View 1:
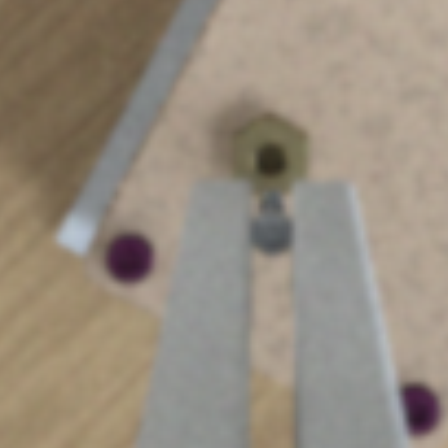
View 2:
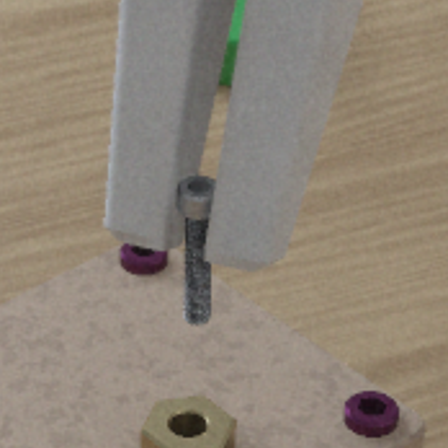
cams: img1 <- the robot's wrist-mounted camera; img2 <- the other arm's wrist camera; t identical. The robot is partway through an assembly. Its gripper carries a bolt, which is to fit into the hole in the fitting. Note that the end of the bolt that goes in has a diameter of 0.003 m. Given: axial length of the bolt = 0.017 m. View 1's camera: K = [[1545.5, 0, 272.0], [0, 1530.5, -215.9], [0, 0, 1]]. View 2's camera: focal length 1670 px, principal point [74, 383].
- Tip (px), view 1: [271, 202]
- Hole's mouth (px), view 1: [271, 160]
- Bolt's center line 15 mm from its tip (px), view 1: [272, 230]
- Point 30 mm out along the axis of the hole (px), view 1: [270, 212]
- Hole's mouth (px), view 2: [188, 423]
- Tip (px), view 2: [197, 317]
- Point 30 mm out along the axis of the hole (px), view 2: [192, 205]
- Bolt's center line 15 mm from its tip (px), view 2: [198, 205]
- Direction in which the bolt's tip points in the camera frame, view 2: [0.04, 0.75, 0.66]
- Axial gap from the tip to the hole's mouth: 13.4 mm
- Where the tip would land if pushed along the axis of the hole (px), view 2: [195, 409]
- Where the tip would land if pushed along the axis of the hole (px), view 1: [271, 180]

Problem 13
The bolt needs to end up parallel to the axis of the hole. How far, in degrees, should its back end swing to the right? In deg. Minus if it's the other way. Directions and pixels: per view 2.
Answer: 0

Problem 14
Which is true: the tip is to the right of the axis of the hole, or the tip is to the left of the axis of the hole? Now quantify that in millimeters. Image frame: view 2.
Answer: Right, 0.7 mm

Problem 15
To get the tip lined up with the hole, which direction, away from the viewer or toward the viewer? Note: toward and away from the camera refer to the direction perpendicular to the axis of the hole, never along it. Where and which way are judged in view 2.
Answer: Toward
